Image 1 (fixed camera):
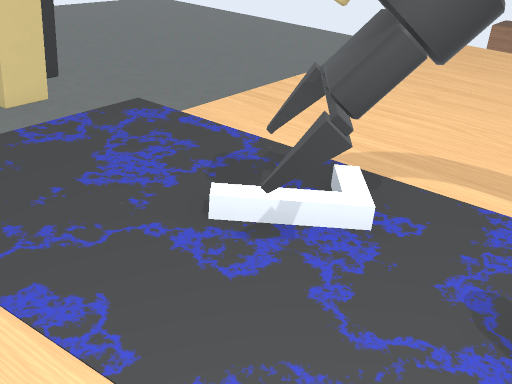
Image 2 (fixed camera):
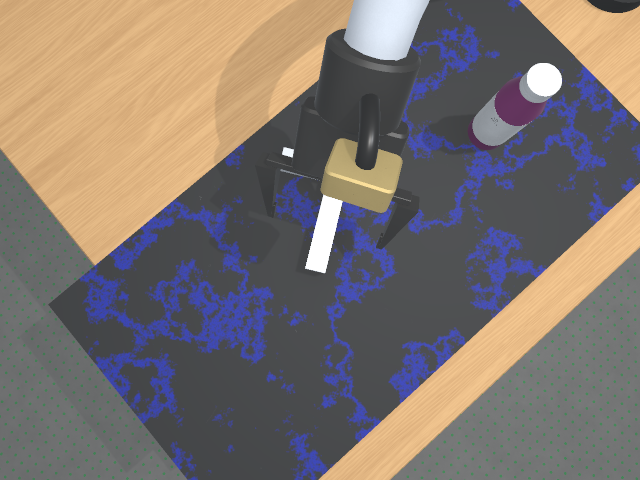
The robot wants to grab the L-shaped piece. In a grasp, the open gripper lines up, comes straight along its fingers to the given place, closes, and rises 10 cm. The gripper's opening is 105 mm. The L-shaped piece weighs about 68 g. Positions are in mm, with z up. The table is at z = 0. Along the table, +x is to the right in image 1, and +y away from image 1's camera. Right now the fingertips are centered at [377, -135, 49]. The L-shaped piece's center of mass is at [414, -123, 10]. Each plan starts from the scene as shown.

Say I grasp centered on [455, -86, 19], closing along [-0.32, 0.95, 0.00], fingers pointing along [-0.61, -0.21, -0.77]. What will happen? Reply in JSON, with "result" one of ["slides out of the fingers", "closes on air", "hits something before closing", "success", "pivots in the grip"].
{"result": "slides out of the fingers"}

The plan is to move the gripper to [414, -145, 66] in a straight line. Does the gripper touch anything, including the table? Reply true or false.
false

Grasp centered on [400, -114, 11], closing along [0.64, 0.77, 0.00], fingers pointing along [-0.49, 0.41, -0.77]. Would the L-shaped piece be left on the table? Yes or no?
Yes
